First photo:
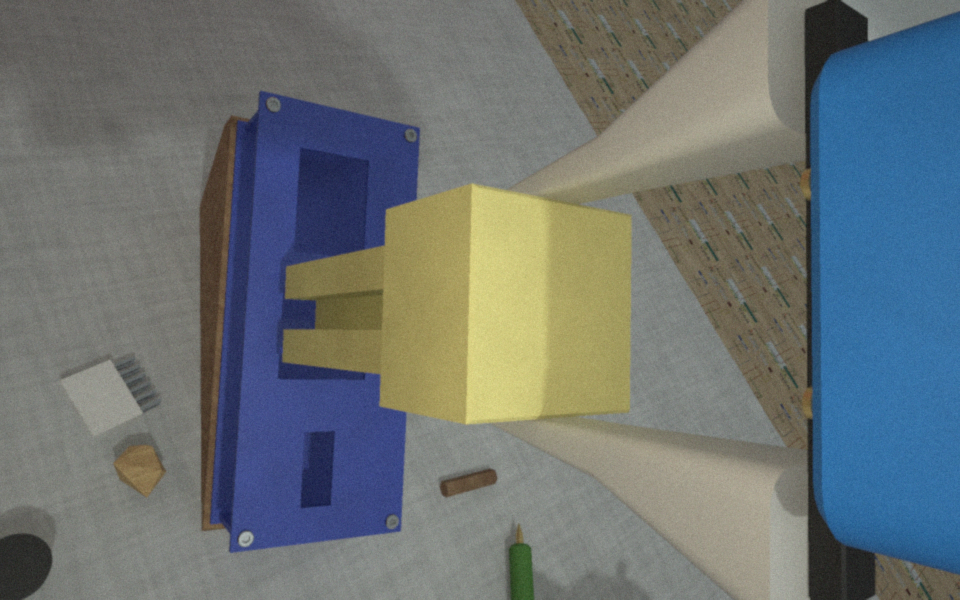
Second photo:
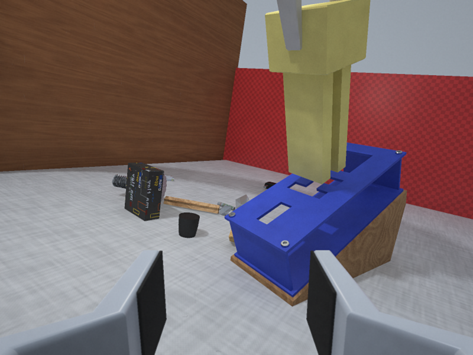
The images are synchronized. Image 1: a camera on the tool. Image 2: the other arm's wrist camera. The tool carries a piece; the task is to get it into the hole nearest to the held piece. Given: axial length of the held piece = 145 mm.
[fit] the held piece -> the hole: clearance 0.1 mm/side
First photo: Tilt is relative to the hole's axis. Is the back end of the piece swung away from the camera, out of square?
Yes

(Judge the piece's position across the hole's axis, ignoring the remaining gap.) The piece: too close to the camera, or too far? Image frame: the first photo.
Too close

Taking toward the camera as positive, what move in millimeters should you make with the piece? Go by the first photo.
-2.1 mm

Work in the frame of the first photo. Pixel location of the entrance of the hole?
(325, 334)

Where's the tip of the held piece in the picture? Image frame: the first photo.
(329, 315)

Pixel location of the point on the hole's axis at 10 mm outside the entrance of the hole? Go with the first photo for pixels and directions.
(332, 334)

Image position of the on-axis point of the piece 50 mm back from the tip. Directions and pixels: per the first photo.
(384, 314)

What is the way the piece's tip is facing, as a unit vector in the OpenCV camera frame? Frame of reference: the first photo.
[-0.59, 0.03, 0.80]

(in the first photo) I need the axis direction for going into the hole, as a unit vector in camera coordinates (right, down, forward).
[-0.53, 0.04, 0.85]

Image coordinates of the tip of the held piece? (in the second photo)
(316, 169)

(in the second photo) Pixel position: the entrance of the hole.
(314, 184)

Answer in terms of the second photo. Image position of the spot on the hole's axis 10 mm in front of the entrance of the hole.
(314, 175)

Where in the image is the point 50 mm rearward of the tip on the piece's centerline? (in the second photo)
(316, 122)

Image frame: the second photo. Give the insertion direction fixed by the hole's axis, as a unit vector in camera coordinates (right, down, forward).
[0.19, 0.87, 0.45]

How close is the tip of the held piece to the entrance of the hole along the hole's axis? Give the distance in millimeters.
12.2 mm

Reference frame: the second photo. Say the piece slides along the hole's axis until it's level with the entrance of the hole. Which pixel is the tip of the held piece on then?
(317, 179)

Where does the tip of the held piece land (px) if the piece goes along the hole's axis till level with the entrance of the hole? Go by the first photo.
(320, 316)
